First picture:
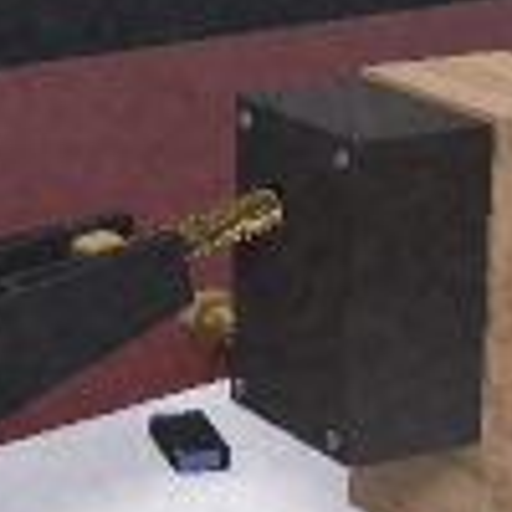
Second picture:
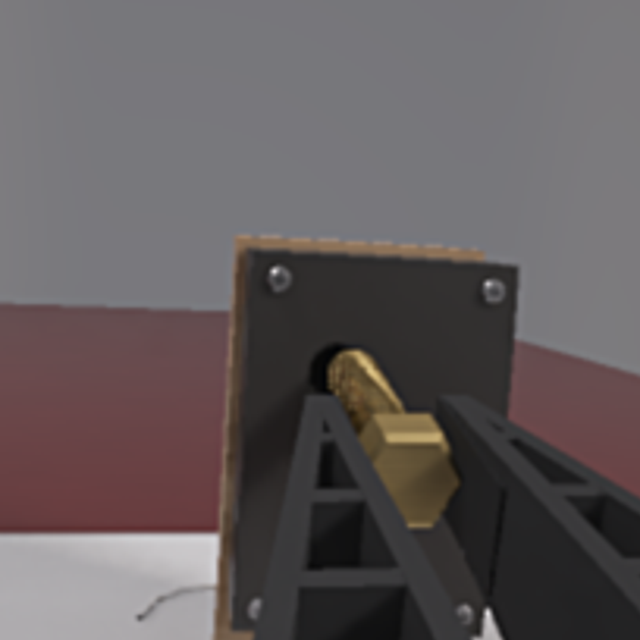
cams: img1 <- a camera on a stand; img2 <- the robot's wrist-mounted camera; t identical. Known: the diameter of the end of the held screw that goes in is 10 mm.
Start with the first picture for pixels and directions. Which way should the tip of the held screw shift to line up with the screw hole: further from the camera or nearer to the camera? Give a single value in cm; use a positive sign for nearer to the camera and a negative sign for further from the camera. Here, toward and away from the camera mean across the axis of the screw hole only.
-0.29
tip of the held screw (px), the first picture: (271, 207)
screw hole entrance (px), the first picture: (272, 204)
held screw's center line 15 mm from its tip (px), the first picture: (219, 226)
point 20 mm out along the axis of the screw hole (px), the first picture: (199, 214)
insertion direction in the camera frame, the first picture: [0.87, -0.13, 0.48]
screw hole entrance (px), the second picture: (336, 373)
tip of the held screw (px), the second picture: (352, 374)
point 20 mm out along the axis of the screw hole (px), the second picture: (348, 388)
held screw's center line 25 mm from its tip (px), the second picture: (376, 419)
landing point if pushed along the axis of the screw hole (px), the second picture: (351, 372)
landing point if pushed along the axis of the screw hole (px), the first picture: (278, 206)
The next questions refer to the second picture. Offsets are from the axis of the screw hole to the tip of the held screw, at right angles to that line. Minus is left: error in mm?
3.0 mm
